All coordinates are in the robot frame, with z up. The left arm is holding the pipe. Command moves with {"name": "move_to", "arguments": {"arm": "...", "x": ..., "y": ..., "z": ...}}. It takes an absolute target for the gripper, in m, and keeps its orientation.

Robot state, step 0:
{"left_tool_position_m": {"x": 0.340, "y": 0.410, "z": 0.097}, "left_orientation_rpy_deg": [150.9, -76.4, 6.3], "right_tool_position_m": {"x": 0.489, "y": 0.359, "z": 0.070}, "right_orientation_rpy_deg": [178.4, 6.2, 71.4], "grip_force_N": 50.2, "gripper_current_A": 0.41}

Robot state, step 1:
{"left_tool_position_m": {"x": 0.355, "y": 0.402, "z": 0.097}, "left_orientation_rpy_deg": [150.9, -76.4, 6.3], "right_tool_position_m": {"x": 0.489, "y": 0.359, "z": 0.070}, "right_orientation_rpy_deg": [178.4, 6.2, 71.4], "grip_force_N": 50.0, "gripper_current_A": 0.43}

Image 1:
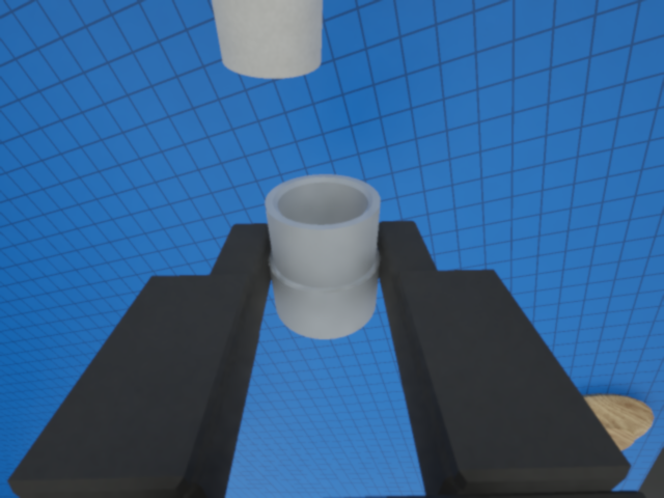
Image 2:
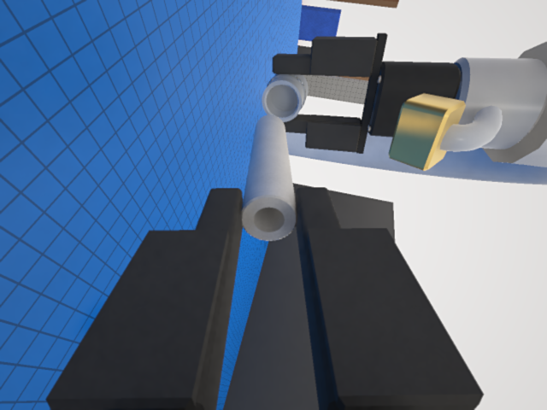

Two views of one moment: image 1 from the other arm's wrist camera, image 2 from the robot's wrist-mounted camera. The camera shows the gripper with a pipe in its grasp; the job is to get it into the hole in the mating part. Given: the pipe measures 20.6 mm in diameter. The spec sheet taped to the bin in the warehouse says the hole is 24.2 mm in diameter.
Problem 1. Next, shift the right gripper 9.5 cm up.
{"name": "move_to", "arguments": {"arm": "right", "x": 0.489, "y": 0.359, "z": 0.165}}
